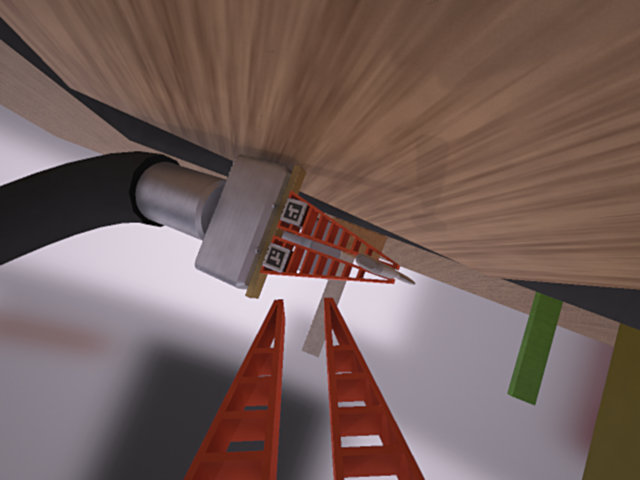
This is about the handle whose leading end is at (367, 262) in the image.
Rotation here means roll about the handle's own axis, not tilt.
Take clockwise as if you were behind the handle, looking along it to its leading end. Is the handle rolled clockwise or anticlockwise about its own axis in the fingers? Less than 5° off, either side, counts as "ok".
anticlockwise
